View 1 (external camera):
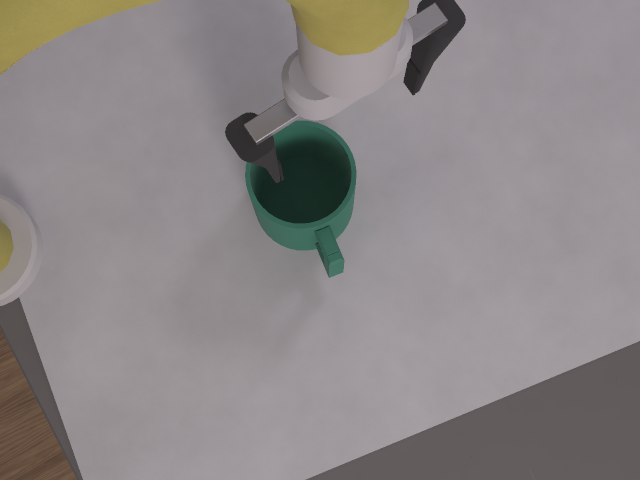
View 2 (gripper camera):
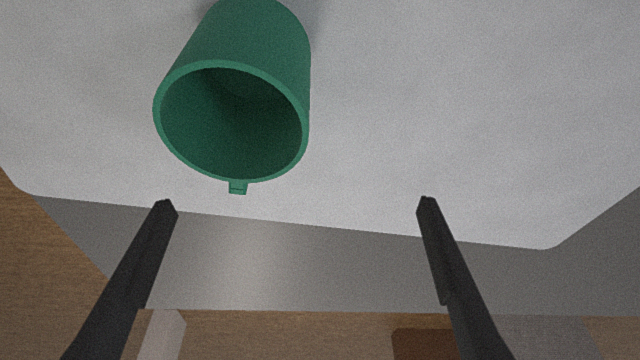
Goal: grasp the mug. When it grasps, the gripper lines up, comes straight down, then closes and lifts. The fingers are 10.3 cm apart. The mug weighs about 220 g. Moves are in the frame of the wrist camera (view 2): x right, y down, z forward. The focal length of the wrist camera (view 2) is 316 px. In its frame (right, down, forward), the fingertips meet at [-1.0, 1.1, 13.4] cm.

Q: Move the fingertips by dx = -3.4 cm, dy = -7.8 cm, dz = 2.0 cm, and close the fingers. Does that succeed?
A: No

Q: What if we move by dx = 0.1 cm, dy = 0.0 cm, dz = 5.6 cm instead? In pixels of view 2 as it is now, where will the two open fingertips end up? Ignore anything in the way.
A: [218, 198] and [390, 196]

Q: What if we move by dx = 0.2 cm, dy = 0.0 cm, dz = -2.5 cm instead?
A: [148, 212] and [446, 209]

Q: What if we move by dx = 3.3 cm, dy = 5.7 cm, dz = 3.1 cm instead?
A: [265, 310] and [461, 307]

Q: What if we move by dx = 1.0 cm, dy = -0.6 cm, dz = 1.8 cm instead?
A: [212, 191] and [427, 189]
